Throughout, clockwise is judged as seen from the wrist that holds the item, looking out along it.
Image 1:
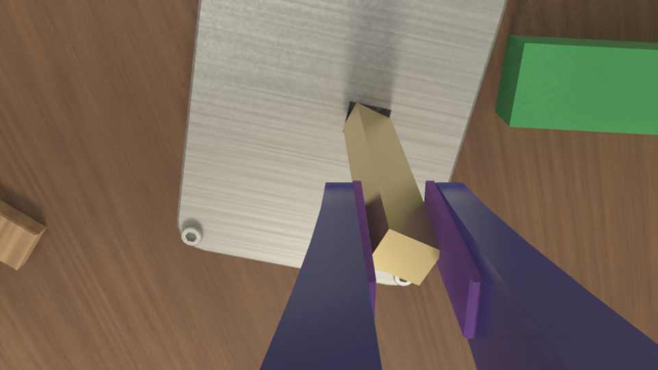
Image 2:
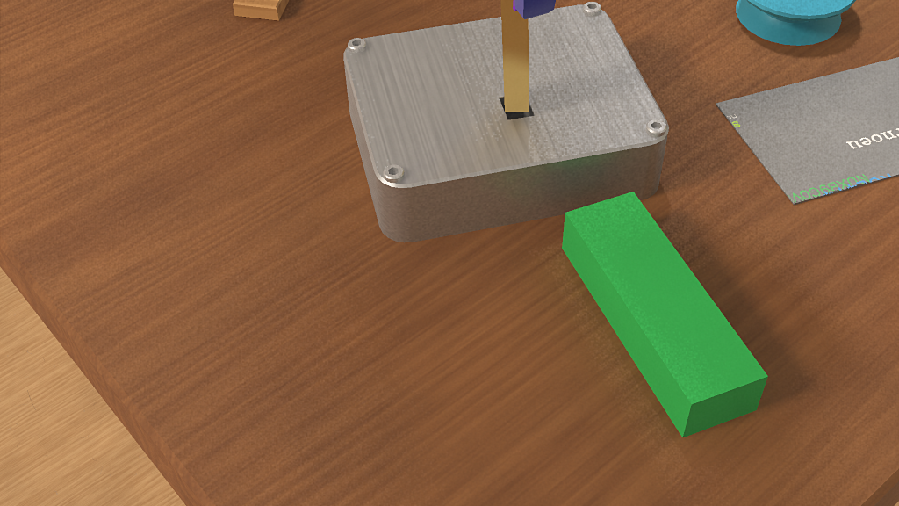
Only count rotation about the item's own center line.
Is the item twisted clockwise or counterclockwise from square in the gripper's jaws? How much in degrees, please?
clockwise, 27°
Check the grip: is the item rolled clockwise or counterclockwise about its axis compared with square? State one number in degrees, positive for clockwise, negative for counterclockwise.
27
